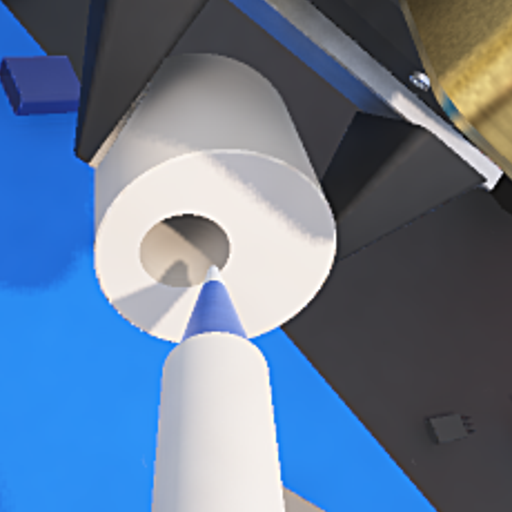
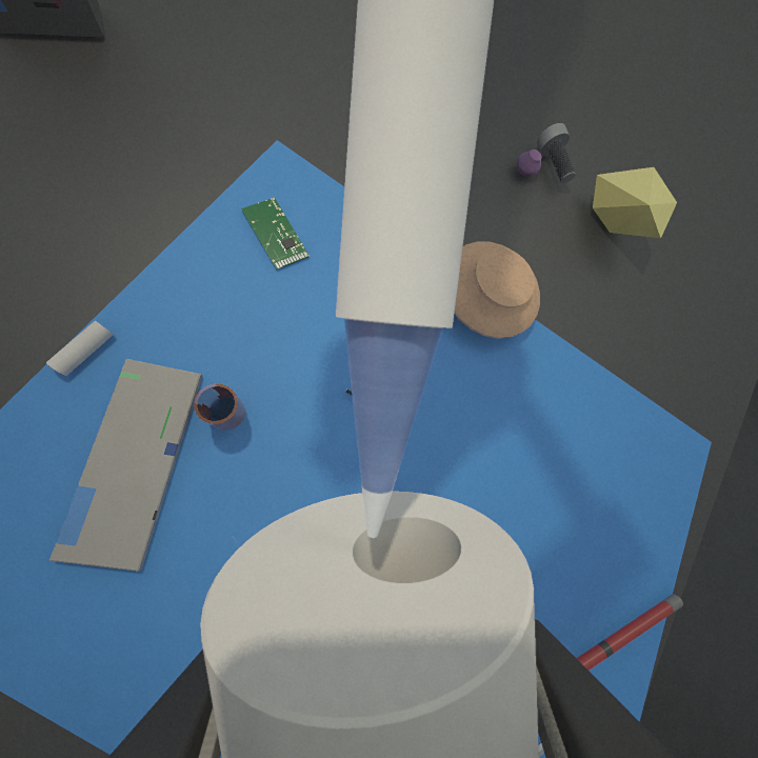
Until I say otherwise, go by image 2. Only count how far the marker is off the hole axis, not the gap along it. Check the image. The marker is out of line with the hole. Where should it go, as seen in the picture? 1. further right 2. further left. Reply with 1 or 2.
1

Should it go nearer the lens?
No

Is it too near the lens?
Yes

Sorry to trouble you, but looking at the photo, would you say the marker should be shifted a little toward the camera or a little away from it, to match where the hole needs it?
away

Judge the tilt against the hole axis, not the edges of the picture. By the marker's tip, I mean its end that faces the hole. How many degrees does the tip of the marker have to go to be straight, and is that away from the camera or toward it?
2°, toward the camera

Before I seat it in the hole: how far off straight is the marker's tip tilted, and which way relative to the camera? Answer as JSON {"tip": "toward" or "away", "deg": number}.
{"tip": "away", "deg": 2}

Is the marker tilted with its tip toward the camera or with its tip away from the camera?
It's tilted 2° with its tip away from the camera.

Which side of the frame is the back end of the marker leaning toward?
Right

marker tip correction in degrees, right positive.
10

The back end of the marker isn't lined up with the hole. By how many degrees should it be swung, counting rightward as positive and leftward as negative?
-10°
